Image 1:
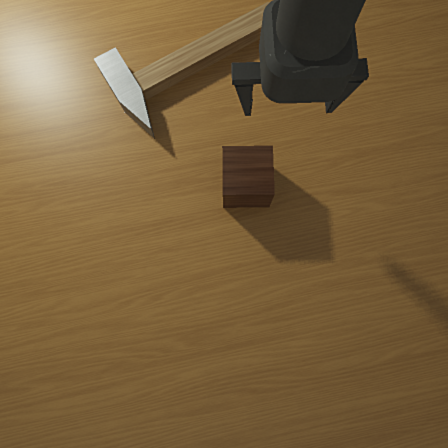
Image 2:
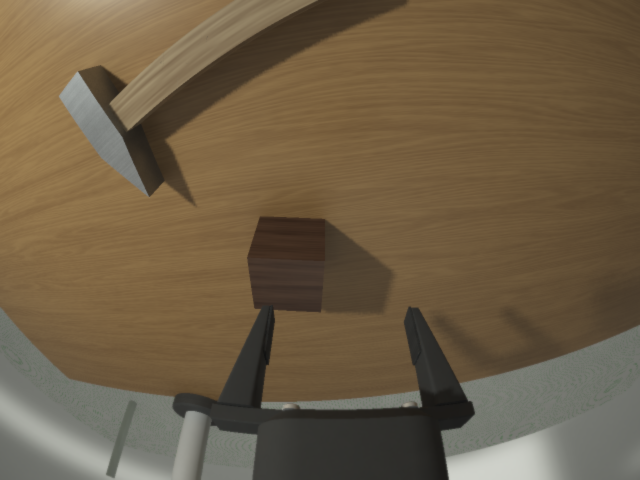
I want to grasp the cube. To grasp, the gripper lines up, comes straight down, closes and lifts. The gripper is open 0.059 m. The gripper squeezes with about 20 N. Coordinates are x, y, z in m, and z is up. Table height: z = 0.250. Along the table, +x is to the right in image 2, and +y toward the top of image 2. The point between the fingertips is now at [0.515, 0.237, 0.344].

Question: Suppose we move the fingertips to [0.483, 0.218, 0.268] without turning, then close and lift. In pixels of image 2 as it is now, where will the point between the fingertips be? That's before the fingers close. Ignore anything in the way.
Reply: [287, 245]

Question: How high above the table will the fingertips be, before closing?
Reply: 0.018 m

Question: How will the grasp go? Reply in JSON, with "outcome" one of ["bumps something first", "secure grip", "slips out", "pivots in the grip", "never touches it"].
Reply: {"outcome": "secure grip"}
